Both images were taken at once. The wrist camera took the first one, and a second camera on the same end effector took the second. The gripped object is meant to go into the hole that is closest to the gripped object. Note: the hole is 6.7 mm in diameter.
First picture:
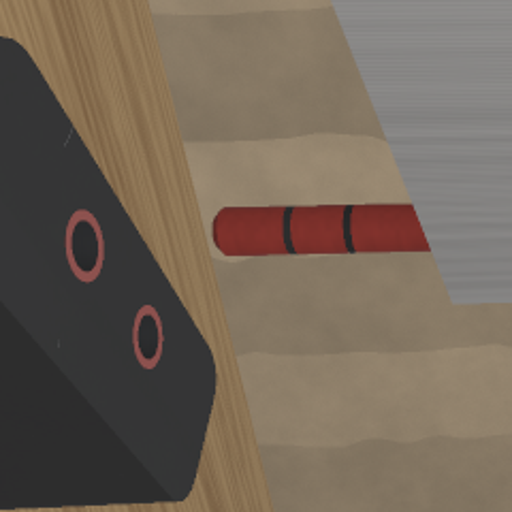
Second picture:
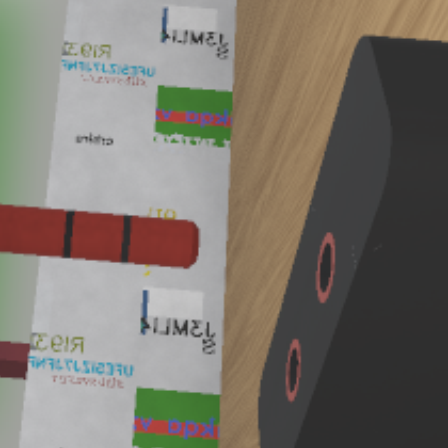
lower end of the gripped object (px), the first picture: (218, 232)
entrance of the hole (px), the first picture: (85, 246)
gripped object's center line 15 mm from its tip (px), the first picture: (337, 229)
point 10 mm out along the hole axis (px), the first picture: (165, 244)
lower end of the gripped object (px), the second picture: (197, 245)
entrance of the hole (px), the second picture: (325, 267)
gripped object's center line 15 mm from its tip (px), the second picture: (84, 235)
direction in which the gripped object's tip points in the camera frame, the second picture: [1.00, 0.09, -0.02]
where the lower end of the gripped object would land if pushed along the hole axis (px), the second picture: (329, 256)
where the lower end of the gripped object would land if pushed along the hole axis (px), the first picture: (78, 235)

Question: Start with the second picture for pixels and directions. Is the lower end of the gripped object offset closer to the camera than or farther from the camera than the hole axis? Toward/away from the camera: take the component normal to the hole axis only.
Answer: closer

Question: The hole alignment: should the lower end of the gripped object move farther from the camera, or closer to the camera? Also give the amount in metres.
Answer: 0.0014 m farther

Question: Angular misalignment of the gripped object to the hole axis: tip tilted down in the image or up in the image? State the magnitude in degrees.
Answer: 0.0°

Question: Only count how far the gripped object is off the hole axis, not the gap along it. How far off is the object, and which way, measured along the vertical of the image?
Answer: 1.5 mm toward the top

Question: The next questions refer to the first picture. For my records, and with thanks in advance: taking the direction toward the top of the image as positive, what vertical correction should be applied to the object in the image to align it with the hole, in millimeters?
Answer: -1.4 mm

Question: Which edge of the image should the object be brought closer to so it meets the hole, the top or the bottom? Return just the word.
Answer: bottom
